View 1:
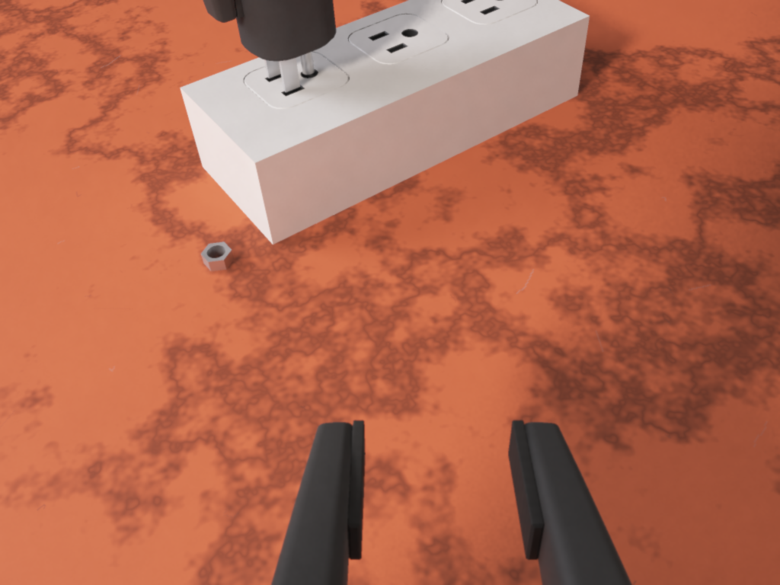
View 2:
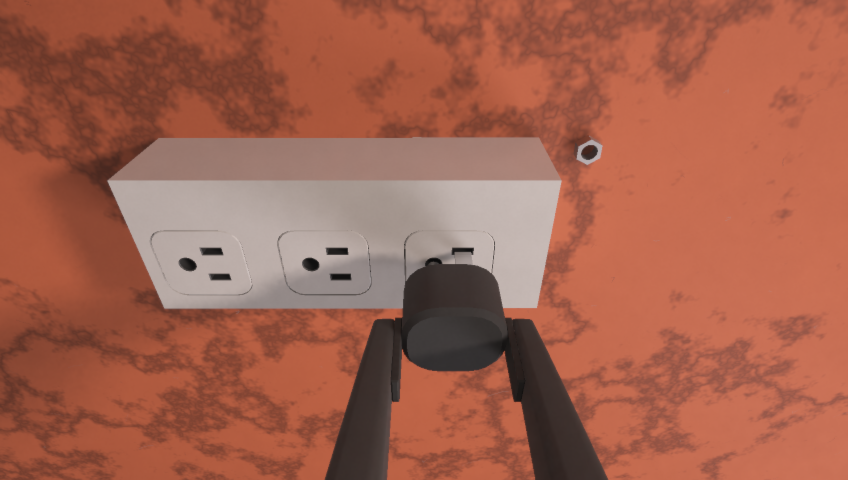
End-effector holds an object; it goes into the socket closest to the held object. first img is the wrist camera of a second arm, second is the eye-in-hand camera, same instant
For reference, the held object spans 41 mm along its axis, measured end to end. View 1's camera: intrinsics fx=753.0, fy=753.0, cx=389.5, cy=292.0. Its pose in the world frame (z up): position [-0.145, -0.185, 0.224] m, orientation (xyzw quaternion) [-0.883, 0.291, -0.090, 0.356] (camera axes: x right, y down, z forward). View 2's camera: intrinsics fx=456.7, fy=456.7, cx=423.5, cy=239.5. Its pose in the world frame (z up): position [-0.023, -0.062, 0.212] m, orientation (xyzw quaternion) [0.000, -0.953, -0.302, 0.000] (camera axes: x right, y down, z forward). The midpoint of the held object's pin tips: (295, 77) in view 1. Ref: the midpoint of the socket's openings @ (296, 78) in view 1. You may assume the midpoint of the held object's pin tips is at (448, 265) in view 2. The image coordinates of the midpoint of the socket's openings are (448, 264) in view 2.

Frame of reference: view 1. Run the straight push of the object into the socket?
Yes. It's lined up and straight, so push it straight in.
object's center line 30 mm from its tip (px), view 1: (283, 2)
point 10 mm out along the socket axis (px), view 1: (292, 54)
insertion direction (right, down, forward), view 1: [0.05, 0.68, 0.73]
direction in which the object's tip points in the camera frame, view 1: [0.05, 0.68, 0.73]
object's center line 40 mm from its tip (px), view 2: (454, 343)
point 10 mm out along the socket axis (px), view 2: (450, 281)
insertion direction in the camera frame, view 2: [0.00, -0.58, 0.82]
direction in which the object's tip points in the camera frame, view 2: [0.00, -0.58, 0.82]
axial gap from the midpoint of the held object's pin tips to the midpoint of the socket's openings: 0 mm
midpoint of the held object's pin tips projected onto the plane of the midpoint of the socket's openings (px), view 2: (448, 265)
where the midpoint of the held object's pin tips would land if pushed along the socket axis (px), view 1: (295, 78)
